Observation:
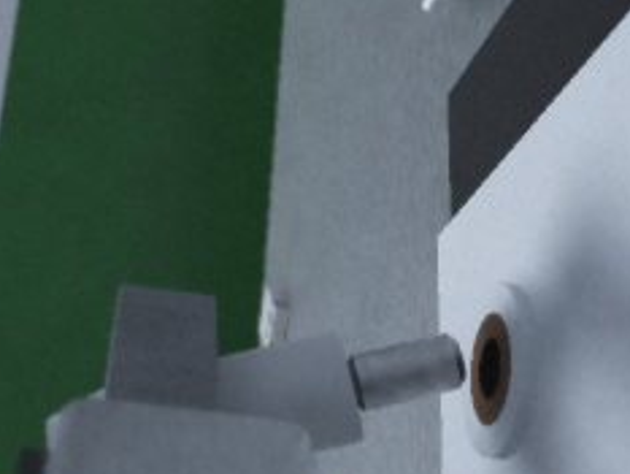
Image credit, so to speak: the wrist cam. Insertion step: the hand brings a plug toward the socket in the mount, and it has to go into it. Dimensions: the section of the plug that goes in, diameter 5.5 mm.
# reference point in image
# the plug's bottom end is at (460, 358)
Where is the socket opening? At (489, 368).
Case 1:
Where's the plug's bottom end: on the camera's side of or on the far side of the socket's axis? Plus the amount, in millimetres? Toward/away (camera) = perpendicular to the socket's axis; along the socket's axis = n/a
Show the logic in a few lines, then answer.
Tip at (460, 358), socket at (489, 368)
Gap along the axis ≈ 2.6 mm
Pushed straight in, it lands at (486, 361)
Its miss has a component of 3.9 px away from the camera
Scale that way ≈ 3.68 px/mm
Offset = 3.9 / 3.68 = 1.1 mm
Final answer: Far side, 1.1 mm

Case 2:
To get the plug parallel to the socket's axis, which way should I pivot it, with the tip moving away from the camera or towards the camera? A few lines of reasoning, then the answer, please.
If it were straight, the plug would be seen about 71° from end-on
It's seen about 81° from end-on
Its tail end leans 81 - 71 = 10° away from the camera, so its tip points towards the camera
Final answer: Away

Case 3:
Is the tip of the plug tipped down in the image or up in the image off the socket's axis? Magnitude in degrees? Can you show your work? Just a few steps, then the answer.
Tip at (460, 358)
20 mm back along its center line: (258, 406)
If it were straight, that would be at (256, 337)
The difference has a component of 70.1 px down in the image
At about 10.71 px/mm, that's 70.1 / 10.71 = 6.5 mm
Its tail end leans asin(6.5 / 20) = 19° that way, so its tip points up in the image
Final answer: Up, 19°

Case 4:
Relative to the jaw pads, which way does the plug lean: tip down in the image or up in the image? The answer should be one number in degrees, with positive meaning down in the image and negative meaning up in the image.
-21

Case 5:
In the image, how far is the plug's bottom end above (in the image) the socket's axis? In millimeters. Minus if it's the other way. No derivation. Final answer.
0.6

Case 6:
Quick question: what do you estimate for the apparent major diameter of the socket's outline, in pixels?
62 px

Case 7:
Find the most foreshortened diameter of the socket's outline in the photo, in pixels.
22 px

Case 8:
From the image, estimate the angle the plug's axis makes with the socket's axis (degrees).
21°
